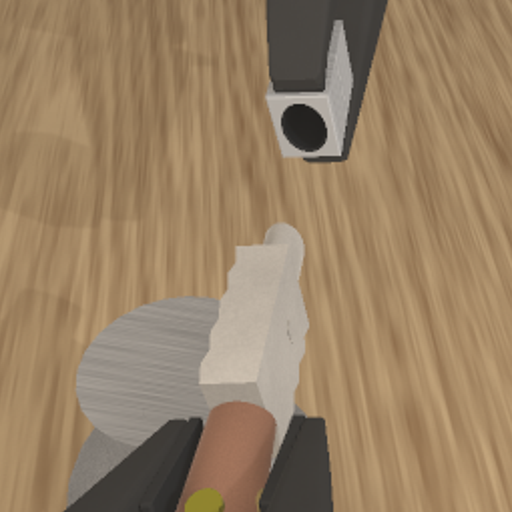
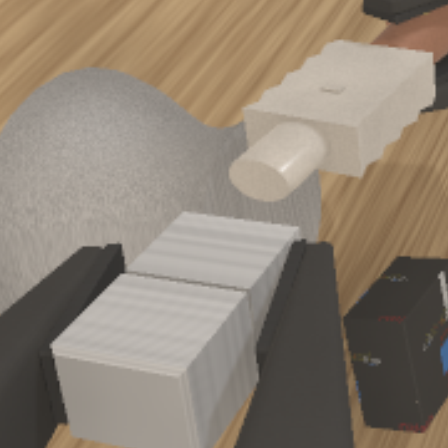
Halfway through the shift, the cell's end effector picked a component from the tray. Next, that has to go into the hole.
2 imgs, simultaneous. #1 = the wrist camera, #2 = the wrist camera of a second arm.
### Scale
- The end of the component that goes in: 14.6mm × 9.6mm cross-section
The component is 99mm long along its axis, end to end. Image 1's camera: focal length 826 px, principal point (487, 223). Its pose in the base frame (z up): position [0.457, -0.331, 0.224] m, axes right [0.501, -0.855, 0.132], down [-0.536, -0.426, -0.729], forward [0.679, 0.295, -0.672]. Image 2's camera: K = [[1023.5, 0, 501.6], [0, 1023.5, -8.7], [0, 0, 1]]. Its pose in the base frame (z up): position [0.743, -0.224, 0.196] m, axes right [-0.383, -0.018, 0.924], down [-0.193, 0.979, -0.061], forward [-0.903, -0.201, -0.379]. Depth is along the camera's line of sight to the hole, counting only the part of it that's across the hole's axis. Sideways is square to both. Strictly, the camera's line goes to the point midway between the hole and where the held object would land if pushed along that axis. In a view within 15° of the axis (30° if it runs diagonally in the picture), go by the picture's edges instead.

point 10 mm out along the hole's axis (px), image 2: (275, 226)

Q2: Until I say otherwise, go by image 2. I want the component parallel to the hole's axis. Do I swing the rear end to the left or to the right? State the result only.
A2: left

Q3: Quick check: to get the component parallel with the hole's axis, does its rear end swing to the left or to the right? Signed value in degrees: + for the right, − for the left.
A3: -4
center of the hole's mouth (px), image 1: (304, 128)
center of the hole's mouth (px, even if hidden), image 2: (247, 259)
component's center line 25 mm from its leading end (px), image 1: (268, 315)
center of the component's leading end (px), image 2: (258, 180)

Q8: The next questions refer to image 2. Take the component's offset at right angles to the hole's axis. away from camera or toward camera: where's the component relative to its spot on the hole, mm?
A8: away from camera, 11 mm

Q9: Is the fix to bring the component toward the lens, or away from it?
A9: Toward the lens, 11 mm.
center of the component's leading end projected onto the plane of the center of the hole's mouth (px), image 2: (179, 265)

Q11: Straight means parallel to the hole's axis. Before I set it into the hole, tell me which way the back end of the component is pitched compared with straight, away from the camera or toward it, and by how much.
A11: Toward the camera by 5°
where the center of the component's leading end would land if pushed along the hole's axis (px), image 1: (301, 166)

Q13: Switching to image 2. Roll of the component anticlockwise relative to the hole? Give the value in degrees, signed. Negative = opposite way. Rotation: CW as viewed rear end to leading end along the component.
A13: 0
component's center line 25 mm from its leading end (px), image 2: (323, 122)
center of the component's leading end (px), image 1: (285, 243)

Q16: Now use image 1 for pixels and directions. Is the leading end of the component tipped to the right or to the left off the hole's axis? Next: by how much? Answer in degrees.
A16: right, 1°
